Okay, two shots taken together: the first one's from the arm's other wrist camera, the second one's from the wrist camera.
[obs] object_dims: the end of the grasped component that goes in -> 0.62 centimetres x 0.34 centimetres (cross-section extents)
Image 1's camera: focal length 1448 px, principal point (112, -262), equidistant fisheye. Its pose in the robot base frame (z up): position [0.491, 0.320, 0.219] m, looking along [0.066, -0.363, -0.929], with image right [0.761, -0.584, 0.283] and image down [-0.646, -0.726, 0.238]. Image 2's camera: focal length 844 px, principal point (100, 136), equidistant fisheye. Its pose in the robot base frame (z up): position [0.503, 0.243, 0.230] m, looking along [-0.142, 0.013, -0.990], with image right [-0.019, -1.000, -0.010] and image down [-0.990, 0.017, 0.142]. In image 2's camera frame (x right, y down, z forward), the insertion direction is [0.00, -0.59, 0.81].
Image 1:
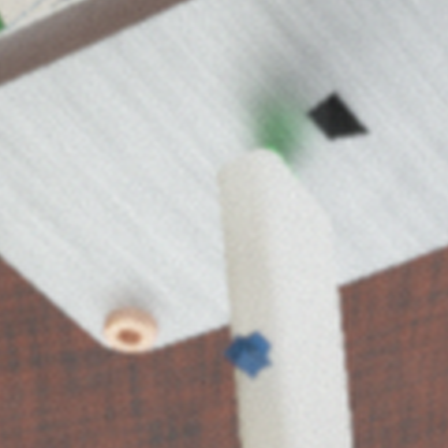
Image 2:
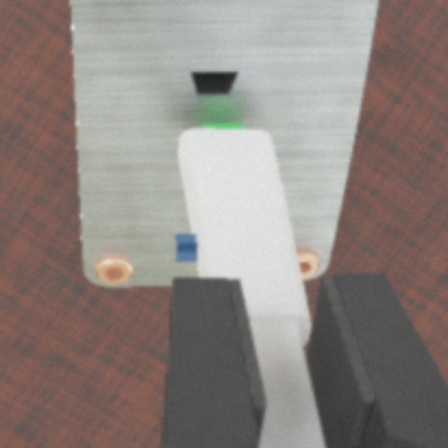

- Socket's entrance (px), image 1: (335, 120)
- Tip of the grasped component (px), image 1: (270, 164)
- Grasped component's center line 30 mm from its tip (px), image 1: (292, 386)
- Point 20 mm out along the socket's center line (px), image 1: (336, 274)
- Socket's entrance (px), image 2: (214, 83)
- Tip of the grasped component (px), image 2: (221, 132)
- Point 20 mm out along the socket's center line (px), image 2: (230, 163)
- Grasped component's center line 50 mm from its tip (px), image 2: (263, 350)
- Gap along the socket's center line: 0.7 mm
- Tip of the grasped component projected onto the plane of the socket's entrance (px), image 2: (221, 129)
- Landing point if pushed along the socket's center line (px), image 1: (270, 159)
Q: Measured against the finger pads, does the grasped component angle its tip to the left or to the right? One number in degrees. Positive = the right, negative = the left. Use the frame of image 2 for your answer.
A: 1.6
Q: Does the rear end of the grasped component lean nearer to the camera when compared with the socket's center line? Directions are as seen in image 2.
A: Yes
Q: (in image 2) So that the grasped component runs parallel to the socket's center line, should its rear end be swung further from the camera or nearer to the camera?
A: Further
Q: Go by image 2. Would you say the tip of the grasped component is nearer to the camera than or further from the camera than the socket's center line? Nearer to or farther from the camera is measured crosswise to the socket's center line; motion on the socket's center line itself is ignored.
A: Further
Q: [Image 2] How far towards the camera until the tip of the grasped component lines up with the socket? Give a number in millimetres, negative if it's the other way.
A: 8.9
